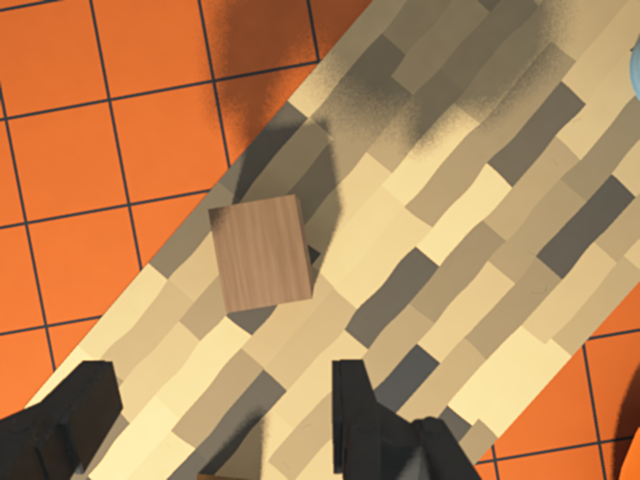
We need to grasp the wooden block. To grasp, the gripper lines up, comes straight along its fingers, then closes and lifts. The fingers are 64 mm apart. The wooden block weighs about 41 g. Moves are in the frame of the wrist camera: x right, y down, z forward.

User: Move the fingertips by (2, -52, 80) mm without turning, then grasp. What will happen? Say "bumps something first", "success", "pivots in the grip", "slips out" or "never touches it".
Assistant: success

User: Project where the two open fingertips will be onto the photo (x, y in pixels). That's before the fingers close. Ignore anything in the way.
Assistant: (201, 222) and (330, 221)

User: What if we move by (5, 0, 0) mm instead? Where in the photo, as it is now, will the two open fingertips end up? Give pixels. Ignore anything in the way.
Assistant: (136, 384) and (348, 383)

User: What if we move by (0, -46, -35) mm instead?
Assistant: (38, 229) and (335, 227)

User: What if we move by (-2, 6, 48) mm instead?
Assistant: (171, 357) and (324, 357)

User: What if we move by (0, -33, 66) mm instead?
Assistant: (188, 262) and (327, 261)
